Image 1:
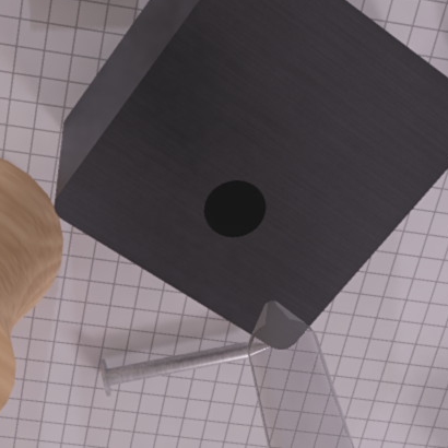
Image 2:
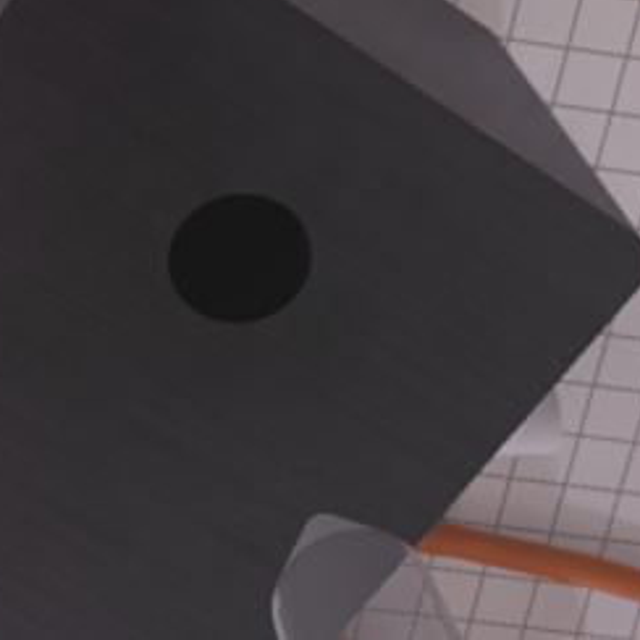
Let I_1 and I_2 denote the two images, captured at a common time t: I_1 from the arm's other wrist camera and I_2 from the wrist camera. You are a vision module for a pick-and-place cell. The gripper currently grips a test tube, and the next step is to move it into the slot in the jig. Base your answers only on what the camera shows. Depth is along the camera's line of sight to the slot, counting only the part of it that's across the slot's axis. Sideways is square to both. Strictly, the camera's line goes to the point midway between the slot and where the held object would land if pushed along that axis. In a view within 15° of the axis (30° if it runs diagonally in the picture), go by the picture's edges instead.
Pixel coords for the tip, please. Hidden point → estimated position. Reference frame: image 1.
(272, 307)

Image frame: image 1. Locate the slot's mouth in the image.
(235, 209)

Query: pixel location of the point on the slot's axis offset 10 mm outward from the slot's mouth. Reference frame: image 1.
(242, 227)

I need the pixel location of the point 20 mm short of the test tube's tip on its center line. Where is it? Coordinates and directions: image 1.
(293, 385)

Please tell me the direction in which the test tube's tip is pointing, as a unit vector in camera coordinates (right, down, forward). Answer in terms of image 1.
[-0.02, -0.45, 0.89]

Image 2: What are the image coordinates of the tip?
(323, 531)

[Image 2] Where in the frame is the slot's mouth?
(239, 259)

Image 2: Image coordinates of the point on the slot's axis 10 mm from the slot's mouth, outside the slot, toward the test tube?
(254, 308)

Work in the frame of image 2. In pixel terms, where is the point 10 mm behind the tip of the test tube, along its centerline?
(351, 597)

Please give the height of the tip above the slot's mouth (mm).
44.8

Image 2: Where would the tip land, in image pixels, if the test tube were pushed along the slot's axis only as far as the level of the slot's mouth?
(245, 263)

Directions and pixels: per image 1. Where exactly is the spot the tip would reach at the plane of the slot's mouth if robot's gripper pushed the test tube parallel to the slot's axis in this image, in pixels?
(232, 207)

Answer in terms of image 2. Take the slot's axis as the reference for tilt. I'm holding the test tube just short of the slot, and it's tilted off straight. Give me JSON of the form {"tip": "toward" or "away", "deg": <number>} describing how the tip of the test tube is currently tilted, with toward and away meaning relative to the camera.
{"tip": "away", "deg": 6}

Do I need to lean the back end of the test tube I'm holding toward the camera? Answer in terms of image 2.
No.

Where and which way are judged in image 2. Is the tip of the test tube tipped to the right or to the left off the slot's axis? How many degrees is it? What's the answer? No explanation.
3° left

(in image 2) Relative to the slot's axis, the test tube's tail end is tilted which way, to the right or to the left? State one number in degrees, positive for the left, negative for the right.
-3

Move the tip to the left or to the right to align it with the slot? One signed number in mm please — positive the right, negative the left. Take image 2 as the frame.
-0.4

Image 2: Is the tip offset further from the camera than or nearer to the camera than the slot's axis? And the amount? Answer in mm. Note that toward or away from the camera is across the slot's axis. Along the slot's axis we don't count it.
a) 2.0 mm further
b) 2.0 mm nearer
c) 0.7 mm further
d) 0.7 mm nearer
c

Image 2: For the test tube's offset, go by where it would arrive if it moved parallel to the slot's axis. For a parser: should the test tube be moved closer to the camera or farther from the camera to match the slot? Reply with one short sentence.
It should be moved closer to the camera.
